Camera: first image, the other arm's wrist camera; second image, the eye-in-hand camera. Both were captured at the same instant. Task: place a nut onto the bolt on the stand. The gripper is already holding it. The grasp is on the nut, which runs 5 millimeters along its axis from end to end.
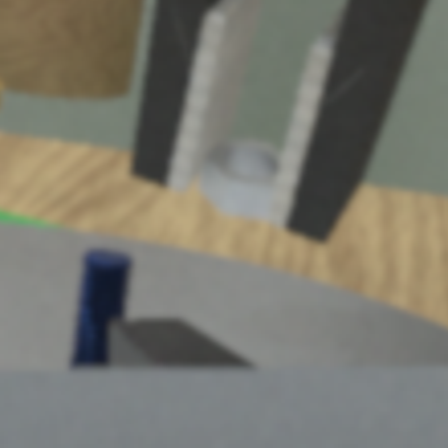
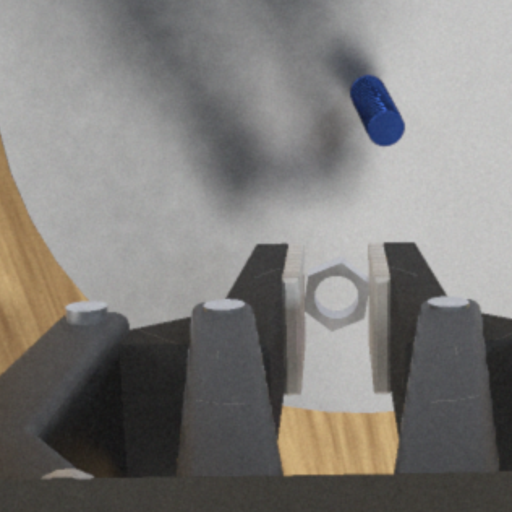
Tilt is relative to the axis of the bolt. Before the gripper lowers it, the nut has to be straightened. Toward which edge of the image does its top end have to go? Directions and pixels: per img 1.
Left

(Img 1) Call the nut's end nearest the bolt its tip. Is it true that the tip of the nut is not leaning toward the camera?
Yes

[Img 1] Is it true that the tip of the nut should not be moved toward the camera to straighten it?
No

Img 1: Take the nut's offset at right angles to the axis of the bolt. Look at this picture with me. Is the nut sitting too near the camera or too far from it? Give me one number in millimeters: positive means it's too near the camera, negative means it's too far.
-22.3 mm

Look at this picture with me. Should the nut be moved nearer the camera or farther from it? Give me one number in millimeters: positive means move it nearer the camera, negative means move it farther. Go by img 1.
+22.3 mm

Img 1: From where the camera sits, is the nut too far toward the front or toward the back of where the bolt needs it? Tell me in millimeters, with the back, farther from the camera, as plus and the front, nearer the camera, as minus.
+22.3 mm

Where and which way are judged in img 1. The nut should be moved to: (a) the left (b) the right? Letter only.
a
